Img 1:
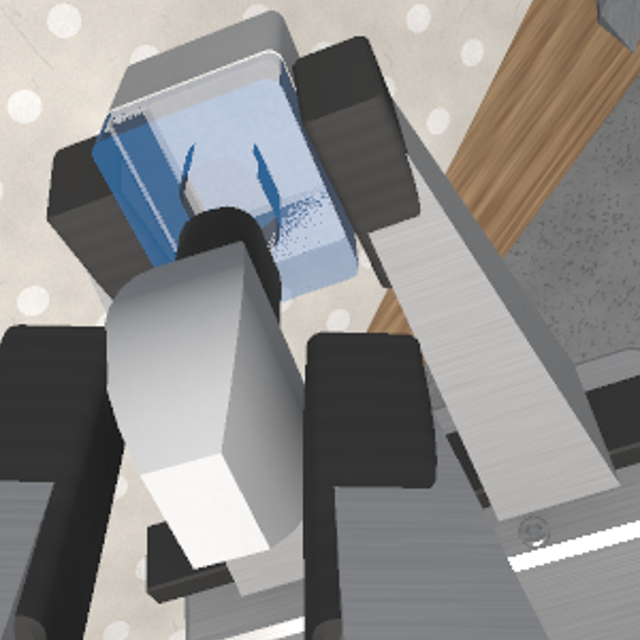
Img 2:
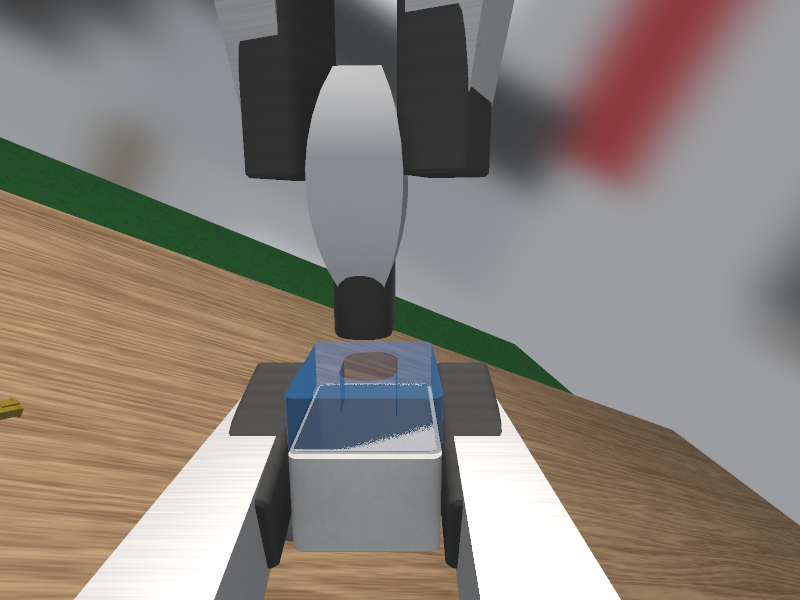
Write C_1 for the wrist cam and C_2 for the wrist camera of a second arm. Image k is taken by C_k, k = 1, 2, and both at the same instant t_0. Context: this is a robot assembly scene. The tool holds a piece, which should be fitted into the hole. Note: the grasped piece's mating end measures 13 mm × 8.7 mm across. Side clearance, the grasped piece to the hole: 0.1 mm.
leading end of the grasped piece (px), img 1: [231, 258]
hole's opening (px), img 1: [230, 213]
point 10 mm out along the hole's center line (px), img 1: [224, 259]
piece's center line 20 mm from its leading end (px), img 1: [219, 377]
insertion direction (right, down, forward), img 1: [-0.02, -0.49, 0.87]
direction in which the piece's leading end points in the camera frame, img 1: [-0.03, -0.50, 0.87]
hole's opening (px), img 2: [369, 365]
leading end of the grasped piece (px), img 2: [366, 328]
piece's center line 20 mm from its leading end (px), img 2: [364, 195]
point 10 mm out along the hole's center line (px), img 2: [368, 304]
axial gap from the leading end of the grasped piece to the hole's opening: 0.0067 m
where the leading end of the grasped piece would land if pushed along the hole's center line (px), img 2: [366, 369]
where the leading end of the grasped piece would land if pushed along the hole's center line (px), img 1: [234, 227]

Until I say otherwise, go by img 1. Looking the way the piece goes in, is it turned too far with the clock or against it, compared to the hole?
With it

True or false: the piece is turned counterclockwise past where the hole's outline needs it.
False

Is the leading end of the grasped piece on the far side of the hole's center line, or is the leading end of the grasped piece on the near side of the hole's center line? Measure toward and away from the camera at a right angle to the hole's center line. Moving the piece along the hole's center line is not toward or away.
far side

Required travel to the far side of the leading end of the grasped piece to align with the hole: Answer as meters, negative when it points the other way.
-0.0017

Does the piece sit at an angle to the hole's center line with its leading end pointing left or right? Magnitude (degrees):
0°

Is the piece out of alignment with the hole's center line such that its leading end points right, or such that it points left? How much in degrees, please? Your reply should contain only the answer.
0°

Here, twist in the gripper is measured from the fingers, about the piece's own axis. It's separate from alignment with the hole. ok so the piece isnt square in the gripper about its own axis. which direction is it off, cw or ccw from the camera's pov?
ccw

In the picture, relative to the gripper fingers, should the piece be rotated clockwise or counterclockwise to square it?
It should be rotated clockwise.

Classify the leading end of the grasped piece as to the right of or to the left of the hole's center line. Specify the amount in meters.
0.0006 m right

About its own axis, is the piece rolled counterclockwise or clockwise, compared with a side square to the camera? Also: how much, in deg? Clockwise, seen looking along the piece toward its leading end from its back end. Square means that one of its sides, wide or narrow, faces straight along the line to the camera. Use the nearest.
26° counterclockwise

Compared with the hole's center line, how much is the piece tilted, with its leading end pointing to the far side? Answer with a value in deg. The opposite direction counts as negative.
0
